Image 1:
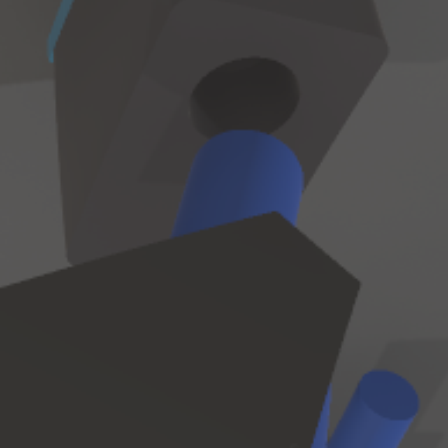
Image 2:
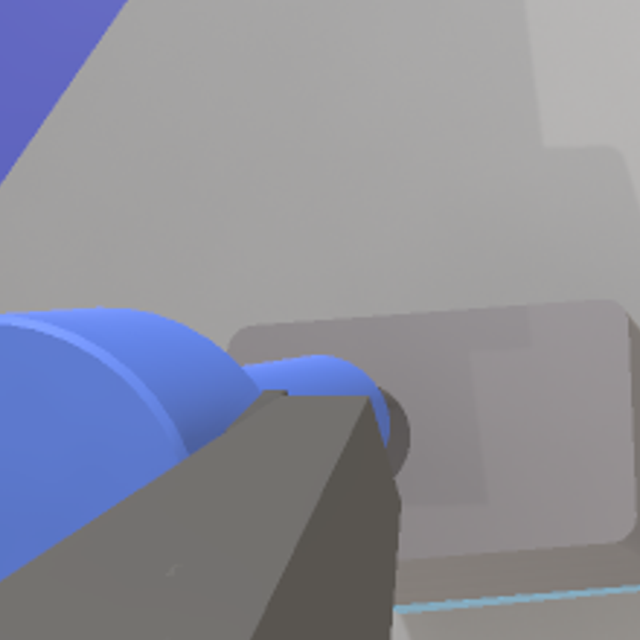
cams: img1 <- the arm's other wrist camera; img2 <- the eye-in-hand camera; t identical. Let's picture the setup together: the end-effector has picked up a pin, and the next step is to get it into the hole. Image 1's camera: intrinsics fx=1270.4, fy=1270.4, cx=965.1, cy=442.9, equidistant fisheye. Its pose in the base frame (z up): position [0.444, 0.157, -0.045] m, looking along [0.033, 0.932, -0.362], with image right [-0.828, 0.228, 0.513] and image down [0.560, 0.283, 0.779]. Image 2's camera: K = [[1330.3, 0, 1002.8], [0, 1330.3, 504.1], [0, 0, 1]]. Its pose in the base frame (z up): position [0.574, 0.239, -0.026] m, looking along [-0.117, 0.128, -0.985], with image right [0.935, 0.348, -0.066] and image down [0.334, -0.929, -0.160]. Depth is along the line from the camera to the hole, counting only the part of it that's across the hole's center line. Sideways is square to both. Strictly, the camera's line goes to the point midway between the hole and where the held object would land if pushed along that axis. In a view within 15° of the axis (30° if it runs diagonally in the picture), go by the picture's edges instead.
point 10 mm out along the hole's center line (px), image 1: (257, 167)
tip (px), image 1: (246, 178)
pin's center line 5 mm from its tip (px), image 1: (239, 207)

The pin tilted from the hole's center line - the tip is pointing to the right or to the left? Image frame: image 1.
right

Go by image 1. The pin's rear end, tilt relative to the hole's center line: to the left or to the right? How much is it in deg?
left, 15.7 degrees

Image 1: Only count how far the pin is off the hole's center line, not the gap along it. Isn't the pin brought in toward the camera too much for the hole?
No

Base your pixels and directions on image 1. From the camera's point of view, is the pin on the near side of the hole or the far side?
The far side.
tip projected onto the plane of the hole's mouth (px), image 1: (234, 115)
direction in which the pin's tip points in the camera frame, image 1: [-0.26, -0.74, 0.61]
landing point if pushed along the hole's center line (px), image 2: (369, 441)
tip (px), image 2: (324, 420)

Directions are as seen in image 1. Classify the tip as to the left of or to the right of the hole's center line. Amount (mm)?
left, 1.3 mm

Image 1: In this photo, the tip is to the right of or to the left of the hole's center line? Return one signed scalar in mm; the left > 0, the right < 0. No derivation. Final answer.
+1.3
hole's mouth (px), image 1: (244, 101)
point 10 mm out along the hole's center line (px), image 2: (300, 418)
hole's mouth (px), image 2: (347, 440)

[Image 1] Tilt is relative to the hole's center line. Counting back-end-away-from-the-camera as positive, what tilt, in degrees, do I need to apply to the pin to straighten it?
13.5 degrees
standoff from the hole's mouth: 9.7 mm
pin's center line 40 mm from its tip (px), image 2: (28, 494)
